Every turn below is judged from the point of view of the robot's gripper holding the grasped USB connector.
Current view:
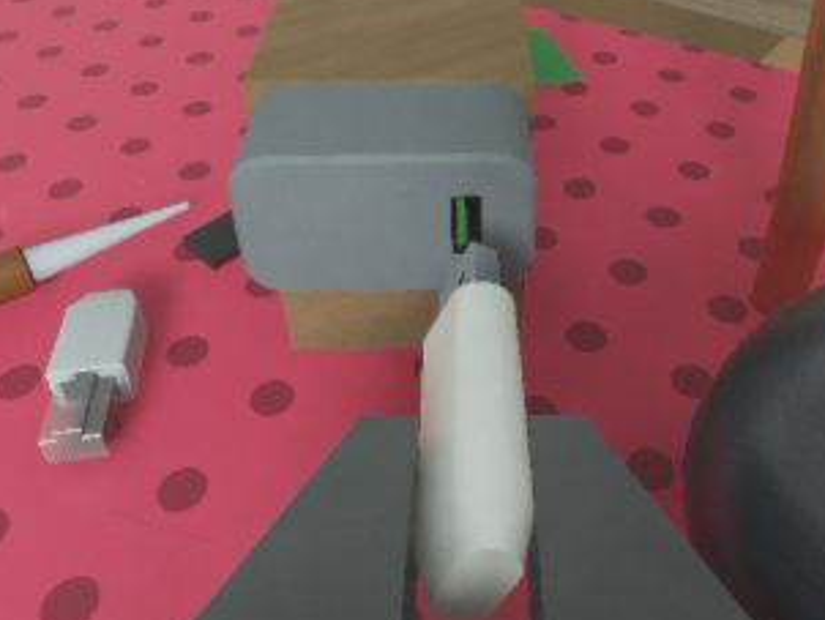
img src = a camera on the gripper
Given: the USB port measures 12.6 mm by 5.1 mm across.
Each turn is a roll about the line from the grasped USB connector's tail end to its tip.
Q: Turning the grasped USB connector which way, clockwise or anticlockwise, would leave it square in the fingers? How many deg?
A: 26.4° anticlockwise
